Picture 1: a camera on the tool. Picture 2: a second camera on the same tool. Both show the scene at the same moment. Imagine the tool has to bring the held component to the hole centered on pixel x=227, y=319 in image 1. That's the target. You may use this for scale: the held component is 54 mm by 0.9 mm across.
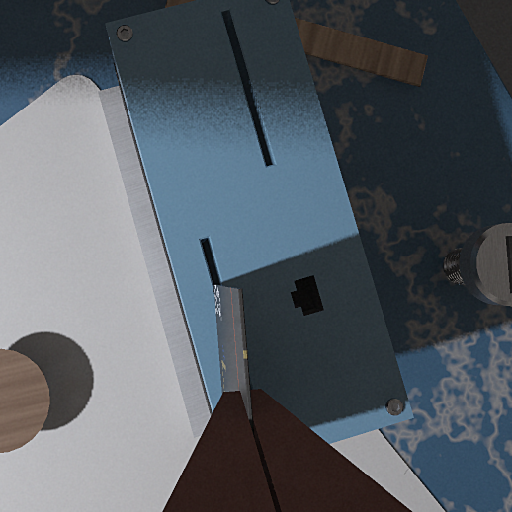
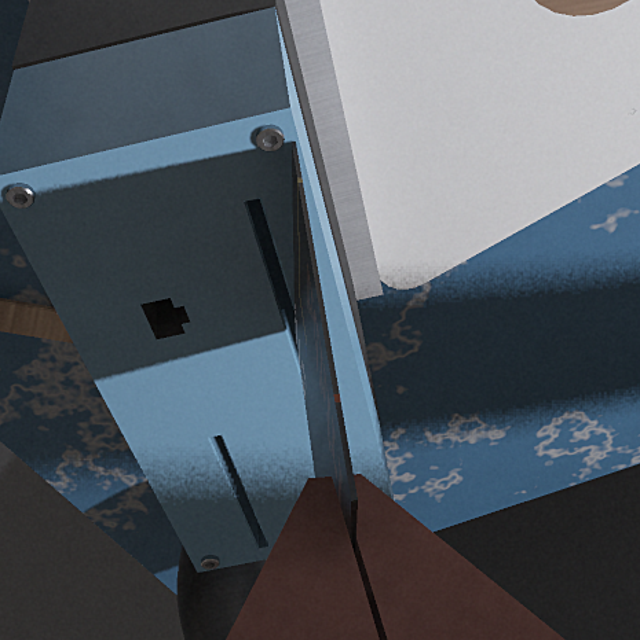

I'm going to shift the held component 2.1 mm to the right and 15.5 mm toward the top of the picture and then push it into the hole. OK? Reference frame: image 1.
No. Twist the held component 11 deg anticlockwise, as seen from its back end. Then make that move, and guide it straight in.
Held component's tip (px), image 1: (221,366)
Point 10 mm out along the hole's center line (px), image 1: (230,320)
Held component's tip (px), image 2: (295,242)
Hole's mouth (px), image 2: (282,293)
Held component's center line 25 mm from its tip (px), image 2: (307,322)
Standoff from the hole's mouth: 0.2 mm
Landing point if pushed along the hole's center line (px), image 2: (295,242)
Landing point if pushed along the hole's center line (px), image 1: (221,366)
